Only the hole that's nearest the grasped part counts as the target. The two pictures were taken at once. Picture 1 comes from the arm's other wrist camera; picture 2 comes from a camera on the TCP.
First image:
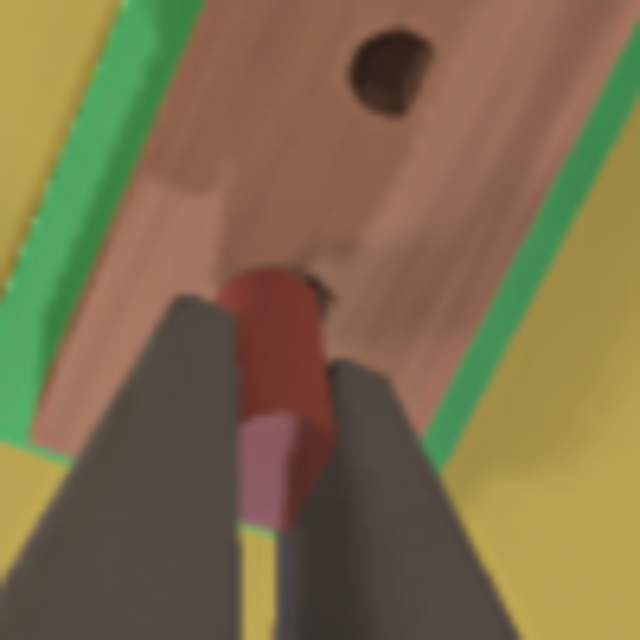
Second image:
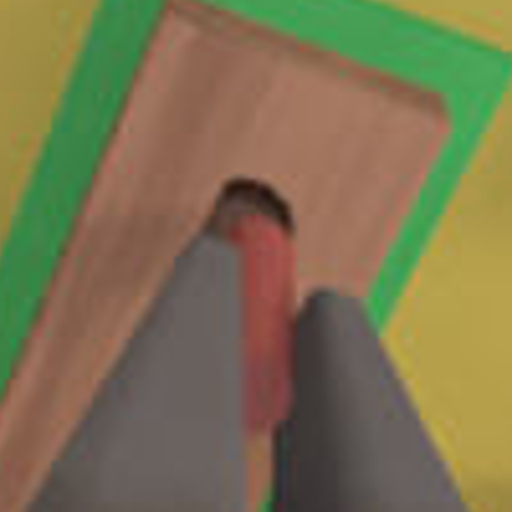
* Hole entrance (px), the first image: (277, 324)
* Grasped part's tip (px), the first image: (266, 320)
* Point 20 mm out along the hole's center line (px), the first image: (280, 429)
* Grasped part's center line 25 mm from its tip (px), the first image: (277, 452)
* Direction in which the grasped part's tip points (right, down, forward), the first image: [-0.03, -0.34, 0.94]
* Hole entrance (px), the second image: (240, 227)
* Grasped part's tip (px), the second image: (249, 257)
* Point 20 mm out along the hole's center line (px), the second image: (238, 310)
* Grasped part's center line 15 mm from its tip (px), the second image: (244, 323)
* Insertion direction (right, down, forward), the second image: [0.00, -0.37, 0.93]
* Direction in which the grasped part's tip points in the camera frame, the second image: [0.03, -0.40, 0.92]
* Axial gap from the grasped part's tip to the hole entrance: 3.5 mm
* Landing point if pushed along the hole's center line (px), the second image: (249, 243)
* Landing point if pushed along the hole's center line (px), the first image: (266, 304)
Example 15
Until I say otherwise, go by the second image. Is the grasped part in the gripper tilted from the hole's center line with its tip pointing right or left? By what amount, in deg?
Right, 2°
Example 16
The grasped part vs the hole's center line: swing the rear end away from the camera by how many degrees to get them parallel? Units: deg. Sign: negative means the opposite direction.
-2
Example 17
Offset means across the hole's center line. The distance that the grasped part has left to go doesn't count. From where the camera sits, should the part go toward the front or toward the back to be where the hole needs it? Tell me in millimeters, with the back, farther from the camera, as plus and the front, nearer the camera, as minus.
-2.3 mm
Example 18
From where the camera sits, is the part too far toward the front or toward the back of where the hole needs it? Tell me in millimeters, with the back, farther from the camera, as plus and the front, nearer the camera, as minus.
+2.3 mm
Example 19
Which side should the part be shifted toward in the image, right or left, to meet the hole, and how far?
Left, 1.2 mm
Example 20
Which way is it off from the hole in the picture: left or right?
Right
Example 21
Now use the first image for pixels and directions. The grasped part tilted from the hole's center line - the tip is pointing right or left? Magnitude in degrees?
Left, 2°
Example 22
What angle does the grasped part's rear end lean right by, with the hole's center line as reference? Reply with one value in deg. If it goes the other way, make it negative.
+2
